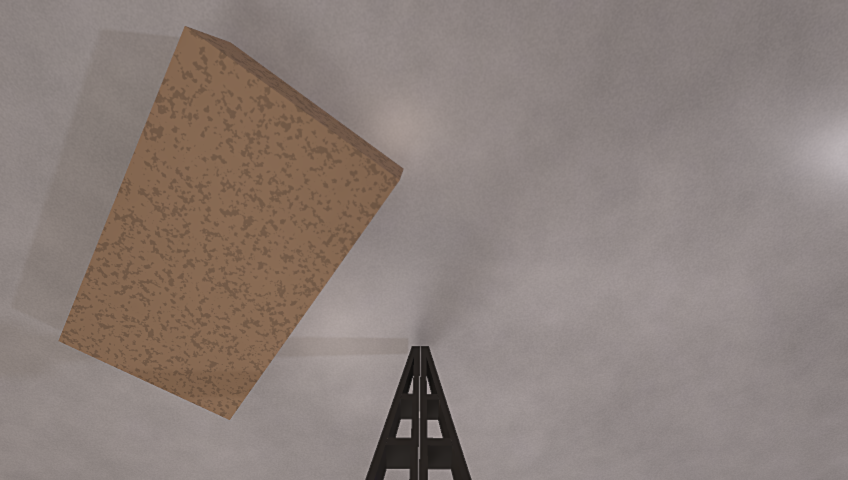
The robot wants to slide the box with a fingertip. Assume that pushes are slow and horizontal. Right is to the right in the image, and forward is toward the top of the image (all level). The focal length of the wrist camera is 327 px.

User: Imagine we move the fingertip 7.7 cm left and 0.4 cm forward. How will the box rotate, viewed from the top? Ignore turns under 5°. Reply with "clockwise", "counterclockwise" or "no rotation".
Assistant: clockwise

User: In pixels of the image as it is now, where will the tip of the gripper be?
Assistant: (229, 346)

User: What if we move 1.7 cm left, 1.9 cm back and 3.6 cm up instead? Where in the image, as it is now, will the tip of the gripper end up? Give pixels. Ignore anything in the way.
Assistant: (366, 478)

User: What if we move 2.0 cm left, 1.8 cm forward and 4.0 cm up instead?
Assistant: (347, 400)
